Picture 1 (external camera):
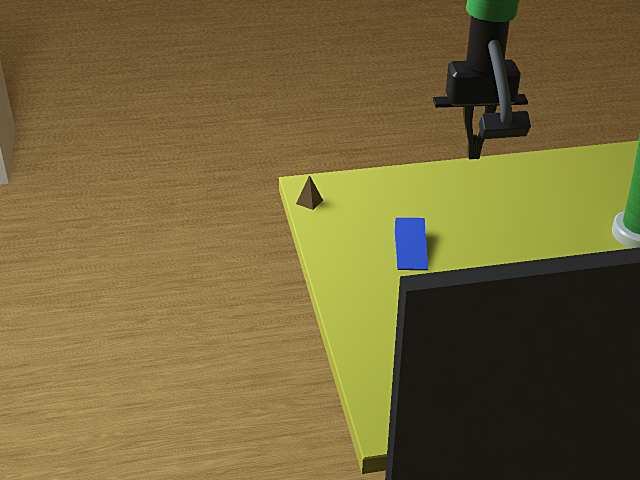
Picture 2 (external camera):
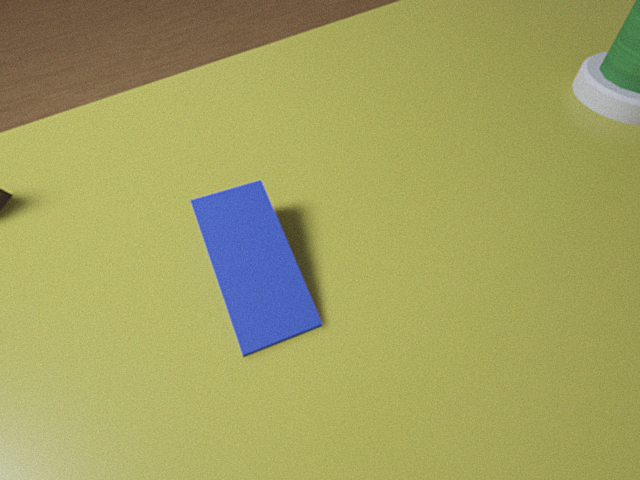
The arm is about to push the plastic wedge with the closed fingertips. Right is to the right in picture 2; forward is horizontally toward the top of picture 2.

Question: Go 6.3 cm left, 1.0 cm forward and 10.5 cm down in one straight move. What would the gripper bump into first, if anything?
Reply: Nothing
